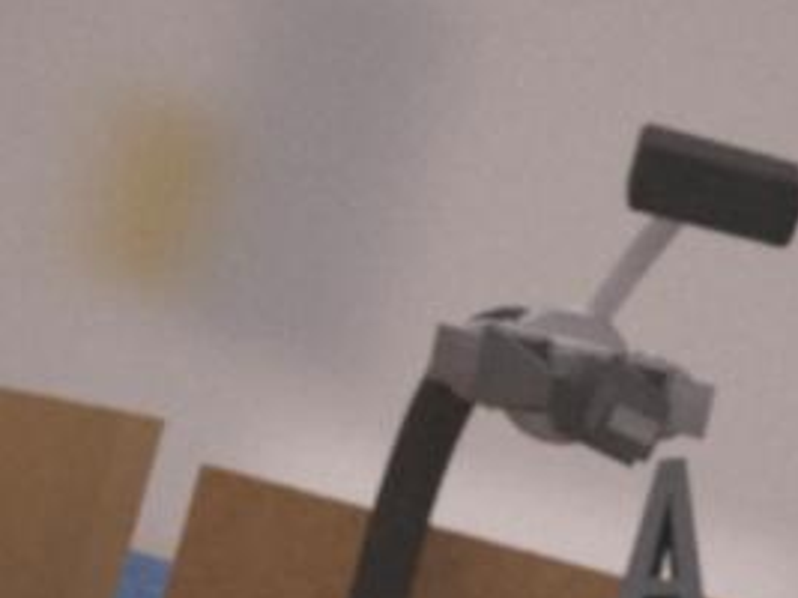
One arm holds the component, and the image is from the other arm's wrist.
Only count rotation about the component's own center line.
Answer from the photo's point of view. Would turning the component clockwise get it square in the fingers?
no
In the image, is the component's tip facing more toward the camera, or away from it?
toward
